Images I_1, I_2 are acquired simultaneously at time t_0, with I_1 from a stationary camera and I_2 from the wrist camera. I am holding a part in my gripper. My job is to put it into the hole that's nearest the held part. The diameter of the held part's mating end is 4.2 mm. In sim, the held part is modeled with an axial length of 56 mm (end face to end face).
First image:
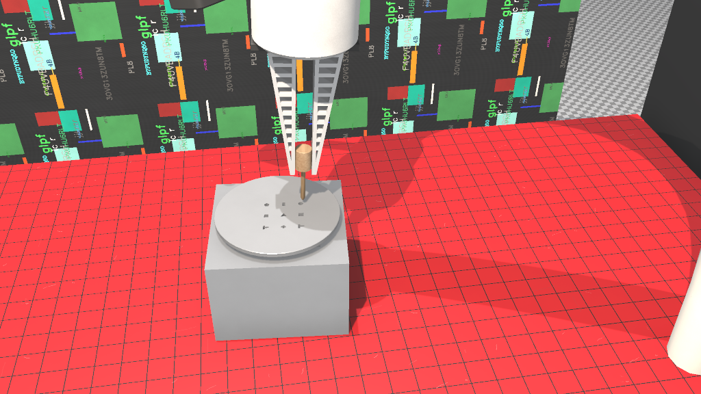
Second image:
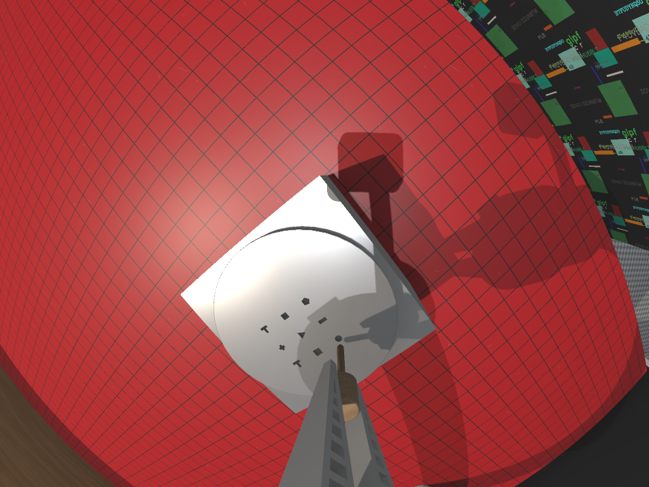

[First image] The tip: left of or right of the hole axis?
right
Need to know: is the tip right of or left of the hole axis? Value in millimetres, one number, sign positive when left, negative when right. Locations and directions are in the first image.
-2
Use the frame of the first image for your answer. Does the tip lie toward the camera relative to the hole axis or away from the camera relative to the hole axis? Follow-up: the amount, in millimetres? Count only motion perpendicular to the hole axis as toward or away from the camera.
0 mm
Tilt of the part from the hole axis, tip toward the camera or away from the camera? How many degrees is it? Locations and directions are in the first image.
0 deg
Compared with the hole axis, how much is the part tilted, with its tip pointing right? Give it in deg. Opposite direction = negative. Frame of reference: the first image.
-3
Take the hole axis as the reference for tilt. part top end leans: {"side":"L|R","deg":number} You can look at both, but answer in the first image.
{"side":"R","deg":3}
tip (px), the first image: [302, 199]
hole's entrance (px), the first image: [300, 203]
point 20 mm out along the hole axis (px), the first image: [299, 186]
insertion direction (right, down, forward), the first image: [-0.01, 0.80, 0.60]
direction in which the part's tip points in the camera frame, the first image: [-0.05, 0.81, 0.59]
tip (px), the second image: [340, 345]
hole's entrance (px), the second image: [338, 338]
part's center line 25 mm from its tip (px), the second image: [341, 370]
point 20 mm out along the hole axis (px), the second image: [338, 356]
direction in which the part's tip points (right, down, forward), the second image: [0.01, -0.25, 0.97]
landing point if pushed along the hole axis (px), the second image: [340, 341]
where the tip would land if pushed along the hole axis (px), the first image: [303, 203]
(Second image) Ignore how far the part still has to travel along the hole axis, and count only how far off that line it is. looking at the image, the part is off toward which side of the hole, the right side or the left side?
the right side
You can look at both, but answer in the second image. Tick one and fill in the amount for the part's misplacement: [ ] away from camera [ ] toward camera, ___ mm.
Away from camera, 2 mm
